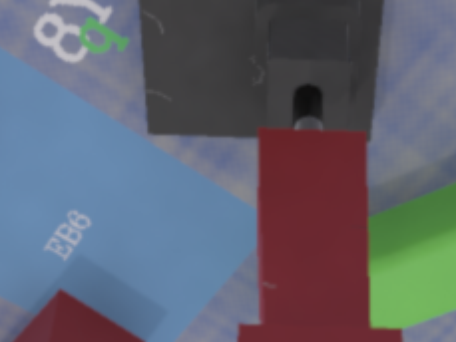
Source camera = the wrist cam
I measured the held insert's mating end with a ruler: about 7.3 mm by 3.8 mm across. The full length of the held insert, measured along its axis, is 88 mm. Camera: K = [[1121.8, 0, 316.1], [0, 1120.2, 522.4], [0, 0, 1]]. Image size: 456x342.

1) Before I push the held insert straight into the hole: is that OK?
Yes. It's lined up and straight, so guide it straight in.
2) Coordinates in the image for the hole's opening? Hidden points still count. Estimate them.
x=307, y=111
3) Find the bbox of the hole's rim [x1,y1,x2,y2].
[292, 85, 322, 136]
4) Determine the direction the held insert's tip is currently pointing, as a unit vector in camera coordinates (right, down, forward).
[-0.02, -0.75, 0.66]
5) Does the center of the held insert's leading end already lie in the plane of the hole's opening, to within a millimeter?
No
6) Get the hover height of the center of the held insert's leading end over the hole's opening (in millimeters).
7.7 mm
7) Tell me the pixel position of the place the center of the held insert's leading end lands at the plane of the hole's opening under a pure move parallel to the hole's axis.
x=307, y=111
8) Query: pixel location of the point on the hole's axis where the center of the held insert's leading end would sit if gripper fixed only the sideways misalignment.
x=308, y=140
